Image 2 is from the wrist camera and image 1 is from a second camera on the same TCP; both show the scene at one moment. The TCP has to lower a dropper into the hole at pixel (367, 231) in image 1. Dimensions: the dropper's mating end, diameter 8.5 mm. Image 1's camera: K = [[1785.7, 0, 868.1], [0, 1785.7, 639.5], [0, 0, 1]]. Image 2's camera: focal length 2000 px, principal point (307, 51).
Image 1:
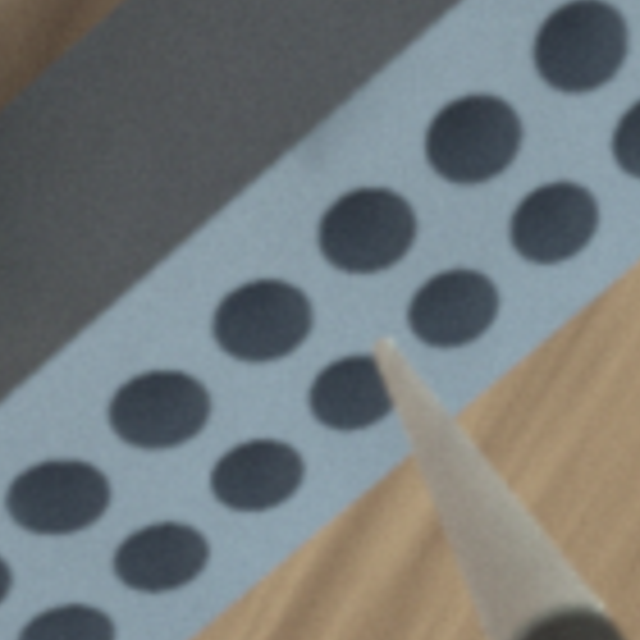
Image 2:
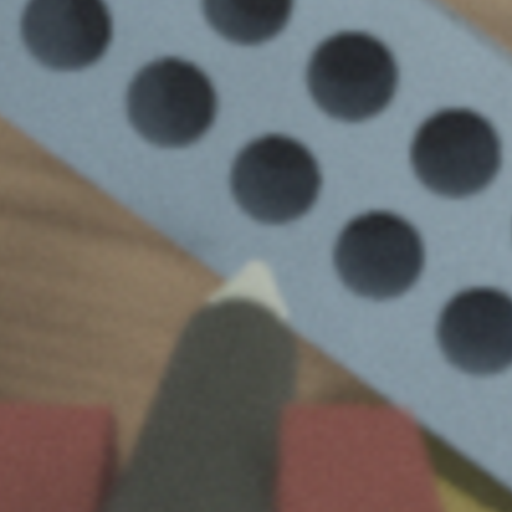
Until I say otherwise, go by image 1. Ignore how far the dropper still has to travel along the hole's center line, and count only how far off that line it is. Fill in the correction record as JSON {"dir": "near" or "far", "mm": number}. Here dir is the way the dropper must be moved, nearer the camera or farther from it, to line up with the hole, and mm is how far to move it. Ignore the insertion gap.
{"dir": "far", "mm": 3.6}

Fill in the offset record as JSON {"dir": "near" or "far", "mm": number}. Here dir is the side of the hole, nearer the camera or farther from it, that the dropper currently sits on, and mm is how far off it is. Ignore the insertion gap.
{"dir": "near", "mm": 3.6}

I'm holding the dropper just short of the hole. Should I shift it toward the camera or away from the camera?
I should shift it away from the camera.

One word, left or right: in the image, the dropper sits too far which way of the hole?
left
